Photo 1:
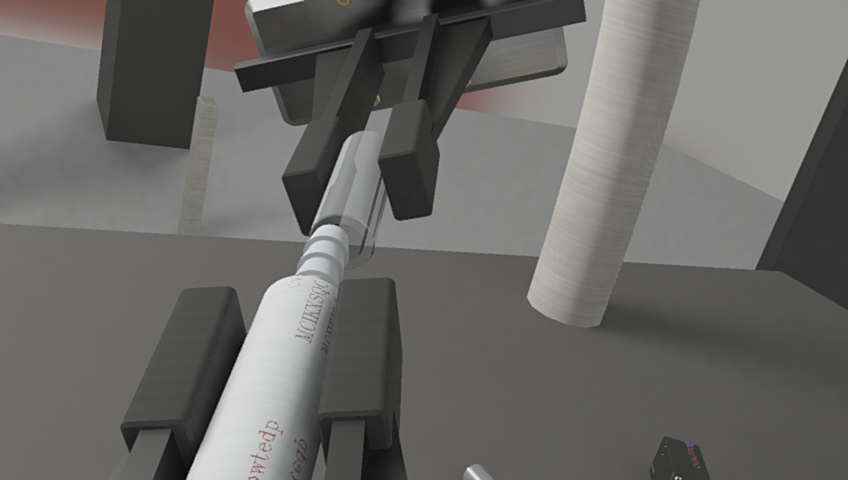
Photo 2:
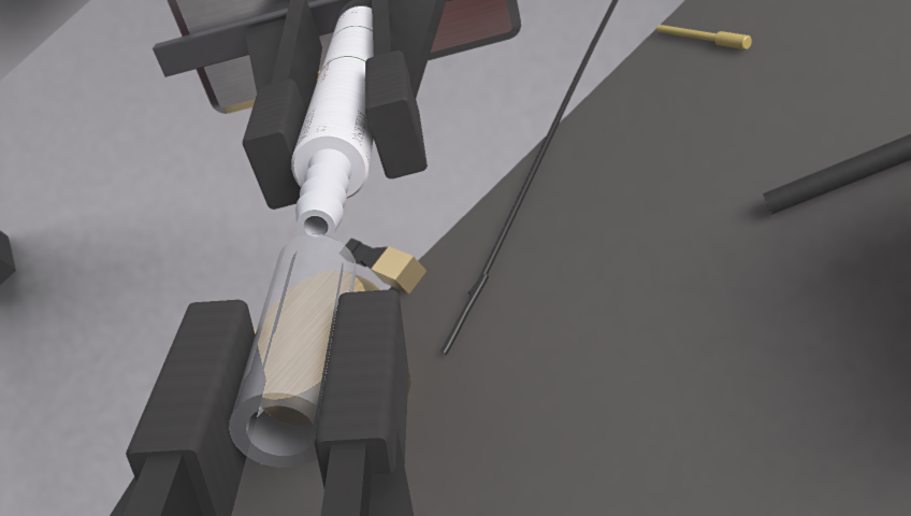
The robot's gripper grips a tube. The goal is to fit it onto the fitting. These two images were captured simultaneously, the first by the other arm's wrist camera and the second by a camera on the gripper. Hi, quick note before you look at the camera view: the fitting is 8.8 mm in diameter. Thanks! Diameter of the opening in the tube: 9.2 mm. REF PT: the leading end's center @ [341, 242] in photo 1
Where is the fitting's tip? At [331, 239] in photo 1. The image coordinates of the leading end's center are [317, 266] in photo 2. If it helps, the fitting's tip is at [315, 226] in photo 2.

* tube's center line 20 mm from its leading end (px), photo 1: [356, 196]
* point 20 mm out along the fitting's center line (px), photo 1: [347, 191]
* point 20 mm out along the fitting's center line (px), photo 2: [300, 290]
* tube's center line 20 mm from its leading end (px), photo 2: [301, 336]
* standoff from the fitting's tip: 6.1 mm
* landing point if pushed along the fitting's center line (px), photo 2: [321, 248]
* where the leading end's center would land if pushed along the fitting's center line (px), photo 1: [336, 259]
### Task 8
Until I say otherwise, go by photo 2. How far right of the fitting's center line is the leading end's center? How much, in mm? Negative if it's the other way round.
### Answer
1.8
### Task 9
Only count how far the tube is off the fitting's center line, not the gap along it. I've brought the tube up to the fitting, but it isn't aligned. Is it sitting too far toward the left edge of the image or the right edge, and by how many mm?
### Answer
The right edge, 1.8 mm
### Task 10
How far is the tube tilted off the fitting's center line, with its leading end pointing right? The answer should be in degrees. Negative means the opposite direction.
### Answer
0
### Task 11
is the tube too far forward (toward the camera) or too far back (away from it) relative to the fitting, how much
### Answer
too far back, 4.3 mm
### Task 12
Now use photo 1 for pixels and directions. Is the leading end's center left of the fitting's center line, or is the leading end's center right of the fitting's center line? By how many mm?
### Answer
2.3 mm right
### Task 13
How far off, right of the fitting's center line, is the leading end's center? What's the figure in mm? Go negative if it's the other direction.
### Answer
2.3
